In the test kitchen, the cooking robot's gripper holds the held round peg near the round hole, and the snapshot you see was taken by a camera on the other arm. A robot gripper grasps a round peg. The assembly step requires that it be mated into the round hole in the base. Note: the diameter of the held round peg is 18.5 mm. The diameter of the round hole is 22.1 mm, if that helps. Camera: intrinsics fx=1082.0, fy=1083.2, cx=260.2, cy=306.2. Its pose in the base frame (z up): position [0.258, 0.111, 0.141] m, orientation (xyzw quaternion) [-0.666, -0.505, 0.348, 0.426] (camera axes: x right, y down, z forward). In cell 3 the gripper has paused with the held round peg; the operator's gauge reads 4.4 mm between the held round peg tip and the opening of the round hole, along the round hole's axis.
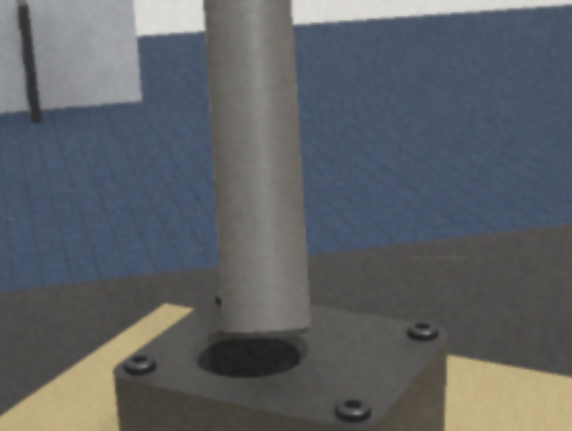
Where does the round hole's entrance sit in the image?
[249, 350]

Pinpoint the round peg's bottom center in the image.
[267, 335]

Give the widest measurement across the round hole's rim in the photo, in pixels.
103

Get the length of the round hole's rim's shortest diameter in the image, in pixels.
44

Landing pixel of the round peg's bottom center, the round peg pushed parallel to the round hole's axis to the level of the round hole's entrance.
[268, 354]

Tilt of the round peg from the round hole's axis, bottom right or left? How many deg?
1° right

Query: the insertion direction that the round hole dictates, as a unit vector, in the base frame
[0.00, 0.00, -1.00]

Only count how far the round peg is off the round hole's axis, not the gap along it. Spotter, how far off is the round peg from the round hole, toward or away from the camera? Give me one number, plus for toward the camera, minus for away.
+2.1 mm

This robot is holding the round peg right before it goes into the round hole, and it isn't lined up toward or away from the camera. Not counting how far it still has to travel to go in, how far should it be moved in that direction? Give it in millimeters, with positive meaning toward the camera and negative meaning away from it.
-2.1 mm

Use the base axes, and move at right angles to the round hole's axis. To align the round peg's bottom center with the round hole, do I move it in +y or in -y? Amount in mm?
3.4 mm -y

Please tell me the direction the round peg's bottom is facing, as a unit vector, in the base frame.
[0.37, -0.06, -0.93]

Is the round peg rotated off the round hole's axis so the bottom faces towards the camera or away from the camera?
towards

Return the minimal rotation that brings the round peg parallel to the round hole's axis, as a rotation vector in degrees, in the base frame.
[4, 21, 0]
